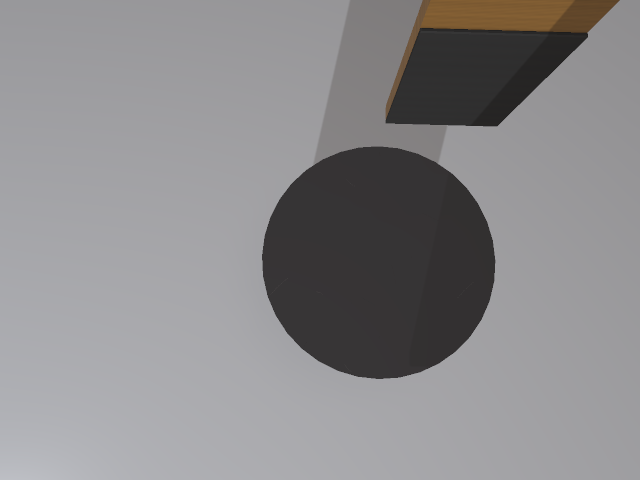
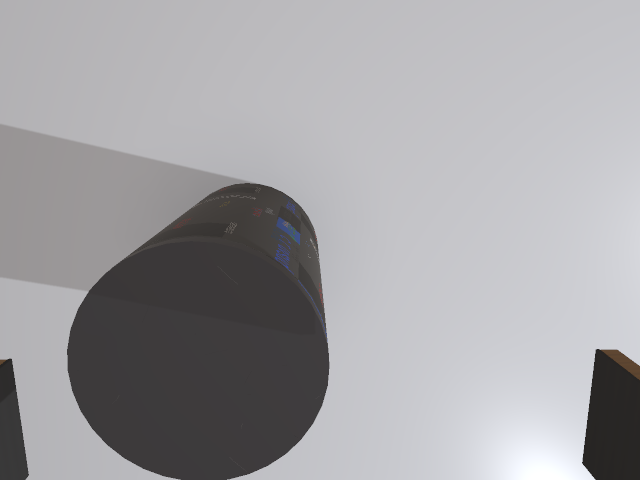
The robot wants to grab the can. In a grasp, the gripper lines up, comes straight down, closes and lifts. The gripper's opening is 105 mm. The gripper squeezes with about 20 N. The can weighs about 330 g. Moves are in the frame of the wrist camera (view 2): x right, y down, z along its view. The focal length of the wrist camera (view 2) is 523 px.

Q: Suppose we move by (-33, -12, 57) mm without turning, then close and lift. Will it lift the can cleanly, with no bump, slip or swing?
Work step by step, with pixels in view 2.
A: Open fingertips: (20, 312) and (378, 307)
Their height above the table: 98 mm
Way in: clear.
The fingers overlap it by 24 mm from their tips.
Width at the pads: 66 mm
Once gripped, the pads press on it head-on.
Weight: about 330 g
Center of mass: (232, 291), 7 mm horizontally from the middle of where it's gripped
The pads can hold that.
Answer: Yes

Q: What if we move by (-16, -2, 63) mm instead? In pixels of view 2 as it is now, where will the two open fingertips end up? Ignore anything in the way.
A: (87, 342) and (431, 336)

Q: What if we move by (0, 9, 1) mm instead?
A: (24, 464) and (585, 452)

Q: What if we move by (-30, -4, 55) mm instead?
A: (24, 339) and (388, 333)

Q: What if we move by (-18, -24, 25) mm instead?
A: (7, 275) and (459, 270)

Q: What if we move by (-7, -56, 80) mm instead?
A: (136, 169) and (447, 167)
